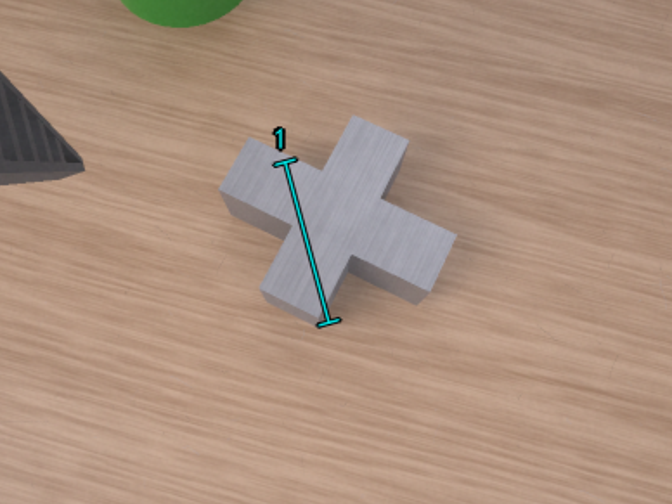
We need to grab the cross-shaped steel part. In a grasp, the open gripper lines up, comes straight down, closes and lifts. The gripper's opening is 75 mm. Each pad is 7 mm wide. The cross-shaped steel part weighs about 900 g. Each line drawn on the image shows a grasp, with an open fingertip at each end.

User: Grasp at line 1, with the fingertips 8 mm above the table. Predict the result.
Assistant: It's held firmly, and lifts cleanly.
